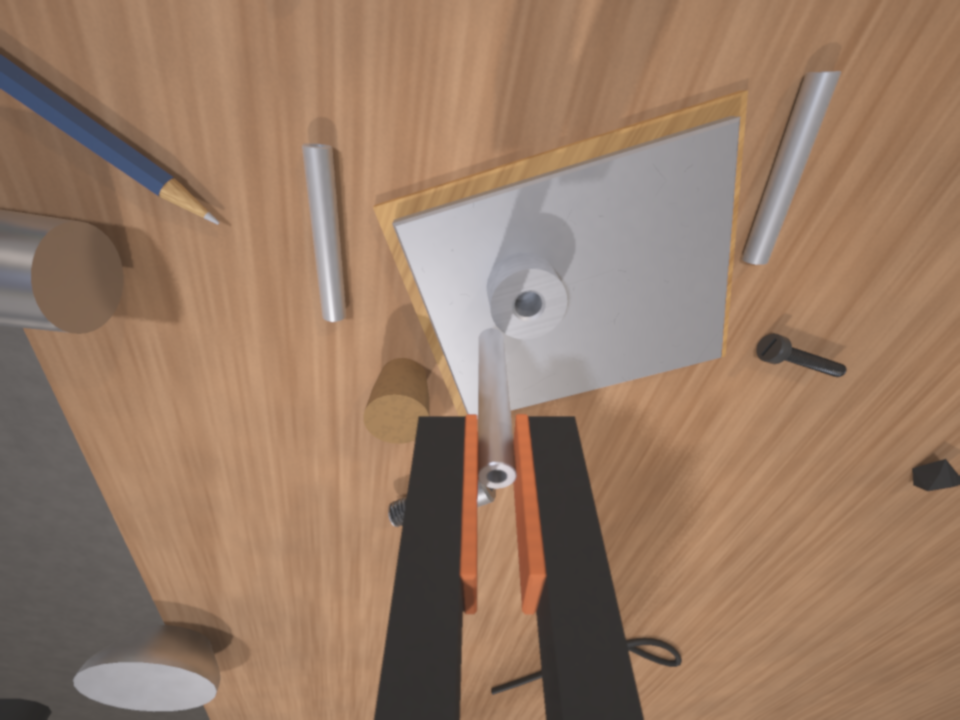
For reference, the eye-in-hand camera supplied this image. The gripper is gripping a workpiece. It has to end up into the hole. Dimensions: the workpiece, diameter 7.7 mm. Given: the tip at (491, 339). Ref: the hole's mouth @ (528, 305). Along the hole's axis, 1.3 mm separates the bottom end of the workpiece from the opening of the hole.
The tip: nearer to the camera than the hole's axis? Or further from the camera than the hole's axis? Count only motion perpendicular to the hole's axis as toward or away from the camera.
Further

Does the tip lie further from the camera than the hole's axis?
Yes

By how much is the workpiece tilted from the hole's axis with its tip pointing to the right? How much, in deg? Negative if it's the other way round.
4

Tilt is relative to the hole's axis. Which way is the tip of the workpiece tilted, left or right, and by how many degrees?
Right, 4 degrees
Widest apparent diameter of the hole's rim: 29 px
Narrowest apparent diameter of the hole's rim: 25 px
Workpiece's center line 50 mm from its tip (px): (496, 469)
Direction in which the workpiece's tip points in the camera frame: [0.00, -0.56, 0.83]
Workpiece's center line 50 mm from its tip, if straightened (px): (513, 467)
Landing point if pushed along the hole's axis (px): (490, 337)
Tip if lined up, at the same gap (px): (529, 308)
